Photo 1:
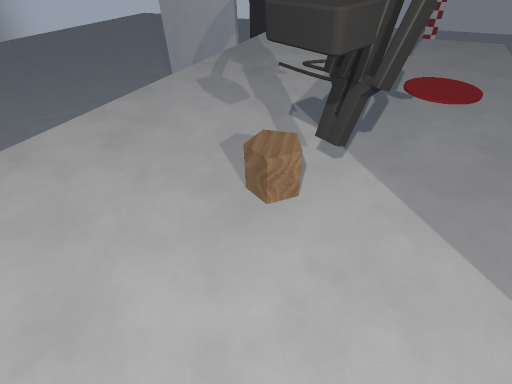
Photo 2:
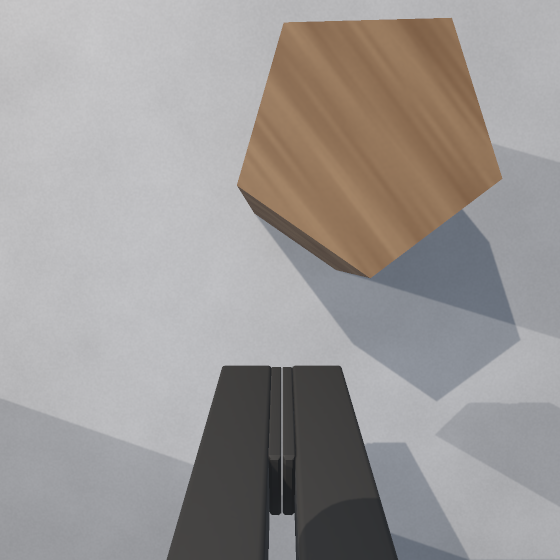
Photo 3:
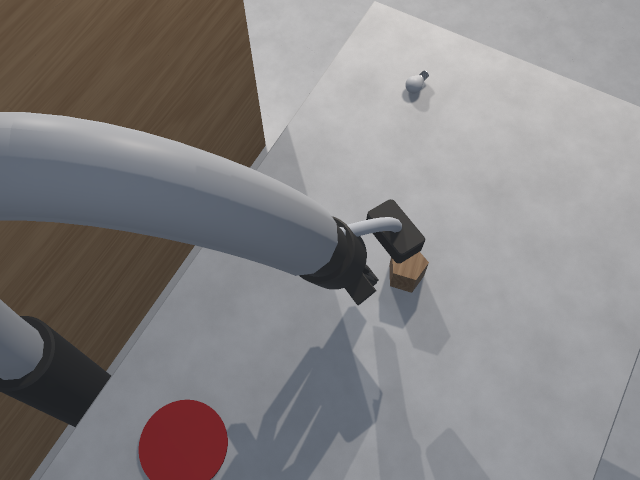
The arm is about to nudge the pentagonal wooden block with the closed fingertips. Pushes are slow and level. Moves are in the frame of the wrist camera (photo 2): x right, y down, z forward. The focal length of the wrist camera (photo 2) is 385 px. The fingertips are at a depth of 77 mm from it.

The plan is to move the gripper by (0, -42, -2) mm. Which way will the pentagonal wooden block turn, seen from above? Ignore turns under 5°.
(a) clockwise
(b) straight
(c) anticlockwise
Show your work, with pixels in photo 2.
The push goes from (281, 392) to (281, 180).
In photo 2, it goes mostly up.
The center of mass is at (347, 167). Projected to the push's height, it's at (358, 152).
The push's line passes left of the center of mass.
Pushing up, left of the center of mass, turns it clockwise.
Answer: a
